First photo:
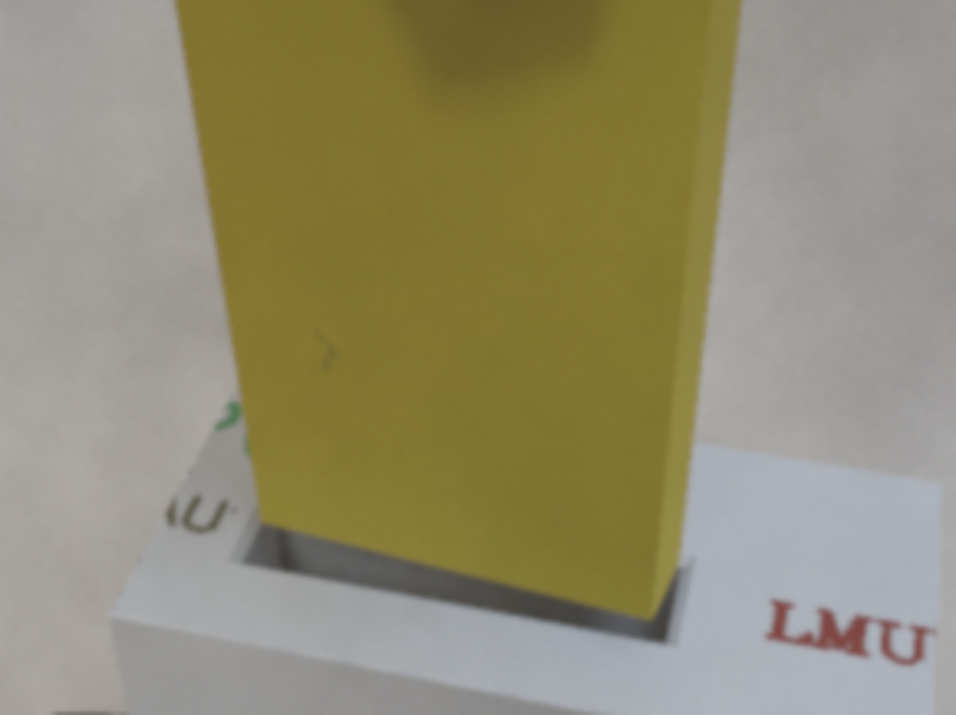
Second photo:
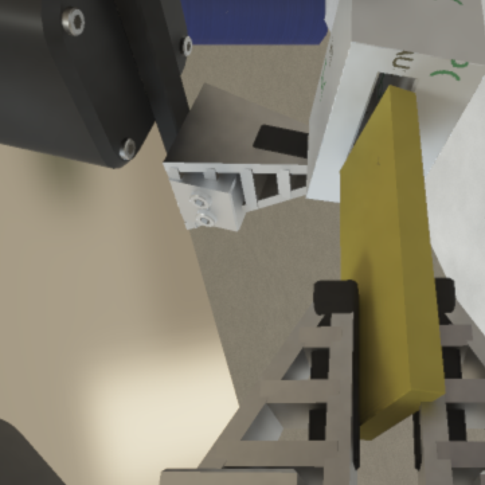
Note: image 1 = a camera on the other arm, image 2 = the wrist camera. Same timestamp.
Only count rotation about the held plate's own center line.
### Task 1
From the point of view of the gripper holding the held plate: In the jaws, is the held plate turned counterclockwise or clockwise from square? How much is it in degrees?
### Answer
clockwise, 26°
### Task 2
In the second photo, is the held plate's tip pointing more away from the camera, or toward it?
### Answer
away
